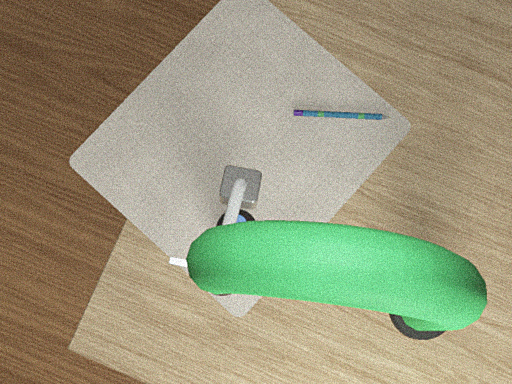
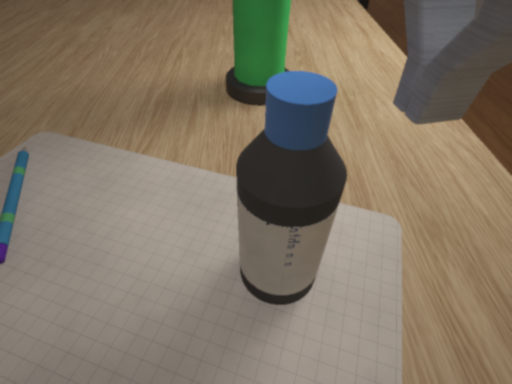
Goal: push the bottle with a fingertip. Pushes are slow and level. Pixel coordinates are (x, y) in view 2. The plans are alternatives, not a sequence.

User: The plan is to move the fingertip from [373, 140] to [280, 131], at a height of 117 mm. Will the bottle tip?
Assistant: Yes

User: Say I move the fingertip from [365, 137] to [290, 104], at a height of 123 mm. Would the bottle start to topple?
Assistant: Yes
